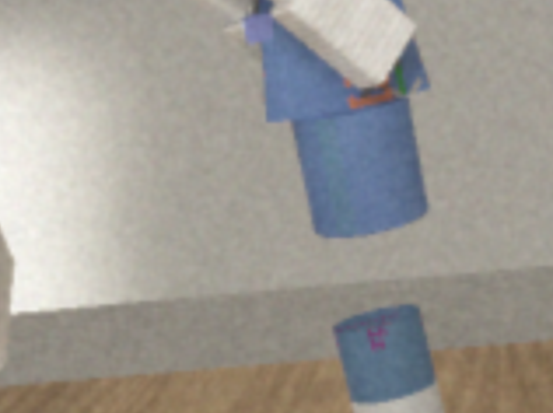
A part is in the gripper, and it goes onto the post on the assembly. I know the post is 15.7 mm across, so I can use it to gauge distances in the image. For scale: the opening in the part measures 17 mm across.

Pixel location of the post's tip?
(376, 318)
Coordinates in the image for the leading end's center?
(371, 220)
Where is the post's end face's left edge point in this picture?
(333, 329)
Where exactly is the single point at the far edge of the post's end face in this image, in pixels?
(374, 309)
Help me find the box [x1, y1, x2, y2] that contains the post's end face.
[333, 304, 419, 332]
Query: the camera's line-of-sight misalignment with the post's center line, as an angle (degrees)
78
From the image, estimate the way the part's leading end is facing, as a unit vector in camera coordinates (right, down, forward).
[0.19, 0.91, 0.36]
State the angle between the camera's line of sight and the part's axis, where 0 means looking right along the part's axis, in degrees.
77
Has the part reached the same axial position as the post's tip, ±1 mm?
No
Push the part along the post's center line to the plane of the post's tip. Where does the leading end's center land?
(392, 306)
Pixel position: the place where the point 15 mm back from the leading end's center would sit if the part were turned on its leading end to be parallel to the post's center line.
(351, 137)
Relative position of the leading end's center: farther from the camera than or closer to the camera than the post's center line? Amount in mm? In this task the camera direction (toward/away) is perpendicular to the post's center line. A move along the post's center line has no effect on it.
Hard to tell from this view: somewhere between 1.0 mm closer and 12.0 mm farther. I'd look again from closer, or from another side.
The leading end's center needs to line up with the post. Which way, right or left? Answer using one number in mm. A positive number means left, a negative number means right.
3.2
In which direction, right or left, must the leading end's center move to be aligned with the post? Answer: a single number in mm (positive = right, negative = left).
-3.2
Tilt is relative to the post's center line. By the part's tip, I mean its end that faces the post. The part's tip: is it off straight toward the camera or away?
Away, by 5°.
